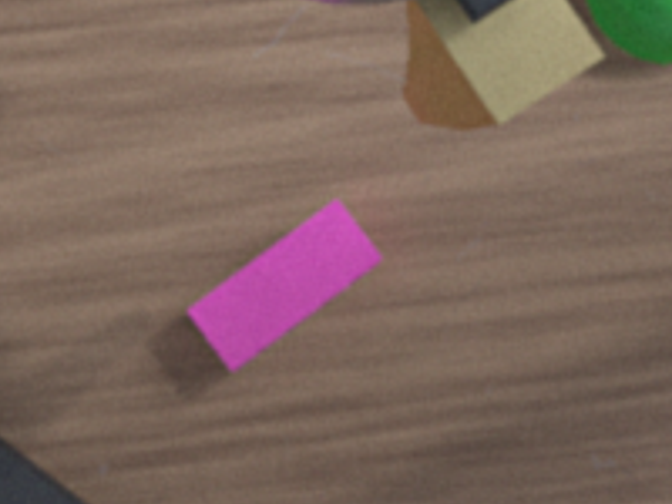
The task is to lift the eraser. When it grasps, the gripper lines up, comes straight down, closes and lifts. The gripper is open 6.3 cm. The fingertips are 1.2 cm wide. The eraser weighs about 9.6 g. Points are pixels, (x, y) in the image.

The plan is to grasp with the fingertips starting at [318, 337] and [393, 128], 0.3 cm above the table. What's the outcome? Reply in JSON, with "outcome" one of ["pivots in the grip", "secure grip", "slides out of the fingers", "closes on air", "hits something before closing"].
{"outcome": "slides out of the fingers"}
